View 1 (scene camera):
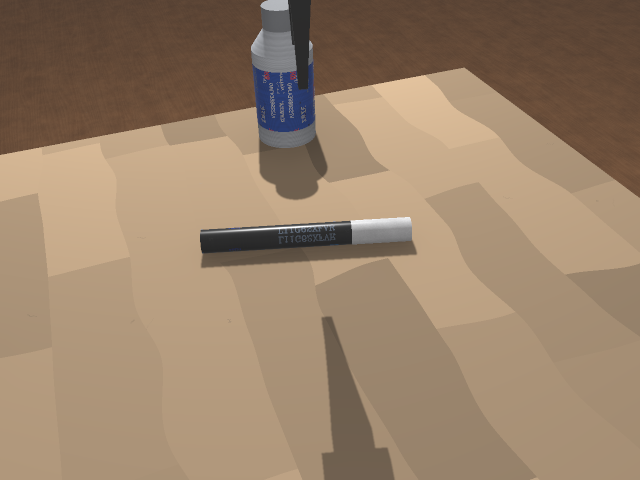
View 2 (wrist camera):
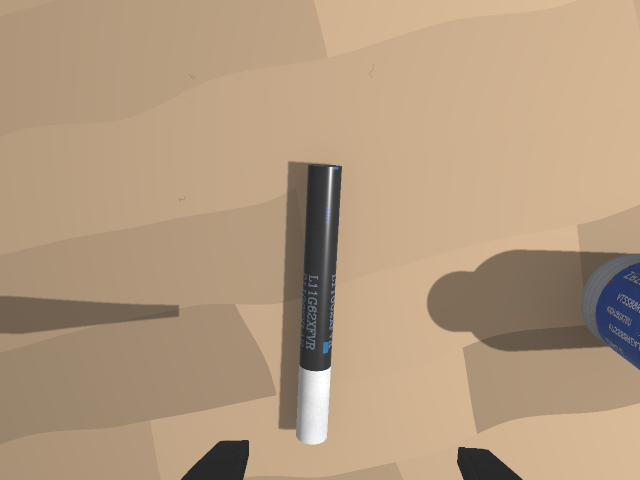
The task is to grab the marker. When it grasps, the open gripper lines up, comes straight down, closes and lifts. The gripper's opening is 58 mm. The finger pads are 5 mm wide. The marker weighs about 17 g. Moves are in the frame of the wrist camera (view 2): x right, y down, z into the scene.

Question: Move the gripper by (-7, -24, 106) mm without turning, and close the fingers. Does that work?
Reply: No

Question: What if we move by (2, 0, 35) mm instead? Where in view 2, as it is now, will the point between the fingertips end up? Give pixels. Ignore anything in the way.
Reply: (352, 410)

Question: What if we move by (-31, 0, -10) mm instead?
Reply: (237, 465)

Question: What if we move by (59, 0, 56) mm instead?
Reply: (497, 392)

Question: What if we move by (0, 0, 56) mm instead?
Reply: (343, 392)
